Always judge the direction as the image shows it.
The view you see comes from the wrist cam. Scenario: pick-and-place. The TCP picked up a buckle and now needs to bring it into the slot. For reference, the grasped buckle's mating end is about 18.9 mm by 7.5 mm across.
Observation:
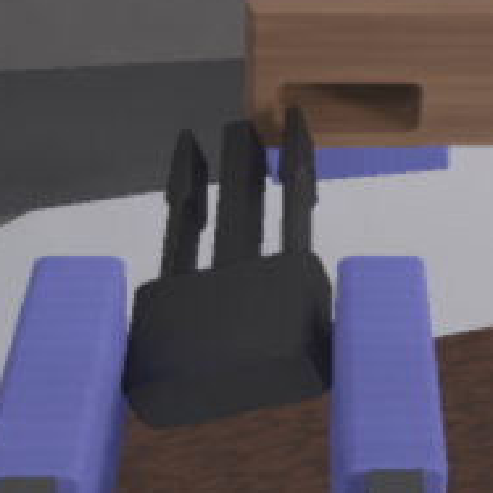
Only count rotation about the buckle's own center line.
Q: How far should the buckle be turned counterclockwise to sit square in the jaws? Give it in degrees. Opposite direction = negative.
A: -18
